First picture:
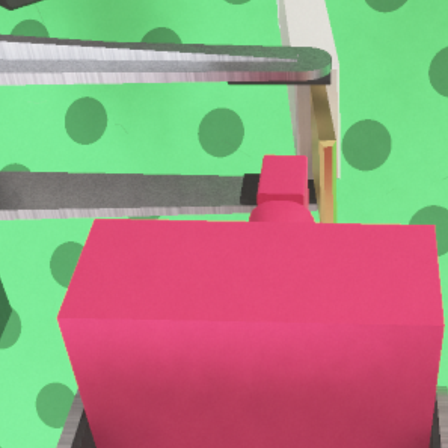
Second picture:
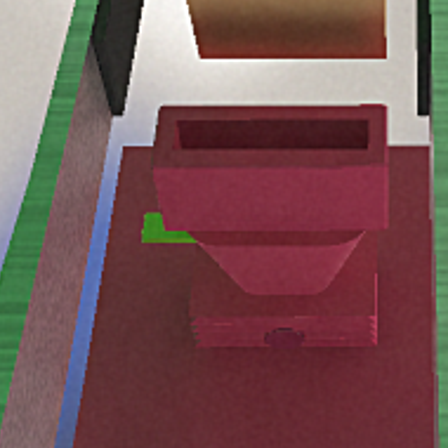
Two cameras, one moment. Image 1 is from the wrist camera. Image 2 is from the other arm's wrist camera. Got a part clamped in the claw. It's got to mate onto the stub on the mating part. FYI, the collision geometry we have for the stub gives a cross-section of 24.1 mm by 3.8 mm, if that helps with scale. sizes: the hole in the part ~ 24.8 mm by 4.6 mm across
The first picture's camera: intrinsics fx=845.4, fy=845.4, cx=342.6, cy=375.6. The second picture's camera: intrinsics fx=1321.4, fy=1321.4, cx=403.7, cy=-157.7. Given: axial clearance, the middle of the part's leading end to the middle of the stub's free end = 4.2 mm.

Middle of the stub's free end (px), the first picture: [328, 189]
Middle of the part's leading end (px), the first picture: [287, 212]
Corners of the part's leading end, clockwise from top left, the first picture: [262, 154], [307, 154], [309, 264], [269, 263]
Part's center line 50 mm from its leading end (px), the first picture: [270, 366]
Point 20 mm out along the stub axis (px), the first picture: [337, 240]
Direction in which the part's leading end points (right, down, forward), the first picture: [0.02, -0.71, 0.70]
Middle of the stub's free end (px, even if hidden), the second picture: [294, 50]
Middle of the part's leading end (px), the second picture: [271, 134]
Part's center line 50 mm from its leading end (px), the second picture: [290, 322]
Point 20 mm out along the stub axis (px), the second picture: [303, 123]
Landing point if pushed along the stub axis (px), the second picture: [268, 118]
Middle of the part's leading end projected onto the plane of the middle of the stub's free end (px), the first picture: [286, 202]
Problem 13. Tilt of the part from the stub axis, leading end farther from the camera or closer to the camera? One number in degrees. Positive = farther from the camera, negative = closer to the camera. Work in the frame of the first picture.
0
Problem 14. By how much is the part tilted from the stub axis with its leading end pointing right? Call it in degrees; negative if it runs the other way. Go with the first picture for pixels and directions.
7
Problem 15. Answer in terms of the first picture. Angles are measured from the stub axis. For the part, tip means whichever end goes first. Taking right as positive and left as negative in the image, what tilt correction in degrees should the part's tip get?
-7°
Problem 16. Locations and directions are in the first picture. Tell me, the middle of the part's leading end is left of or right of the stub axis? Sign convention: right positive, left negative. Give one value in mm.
-10.1
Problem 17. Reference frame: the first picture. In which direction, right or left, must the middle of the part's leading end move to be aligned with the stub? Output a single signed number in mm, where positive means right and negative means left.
10.1
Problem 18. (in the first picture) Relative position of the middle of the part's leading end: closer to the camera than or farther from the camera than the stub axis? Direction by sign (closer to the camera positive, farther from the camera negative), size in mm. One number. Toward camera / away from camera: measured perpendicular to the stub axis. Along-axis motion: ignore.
-1.8
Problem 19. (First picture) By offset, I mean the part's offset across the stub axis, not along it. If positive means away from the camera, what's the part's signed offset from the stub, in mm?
+1.8 mm
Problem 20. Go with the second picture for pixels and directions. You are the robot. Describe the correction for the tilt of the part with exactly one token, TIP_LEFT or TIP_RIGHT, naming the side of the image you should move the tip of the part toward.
TIP_LEFT
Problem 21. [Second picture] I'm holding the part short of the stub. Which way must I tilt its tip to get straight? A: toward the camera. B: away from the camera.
A
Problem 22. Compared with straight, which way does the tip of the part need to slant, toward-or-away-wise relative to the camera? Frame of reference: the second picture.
Toward the camera
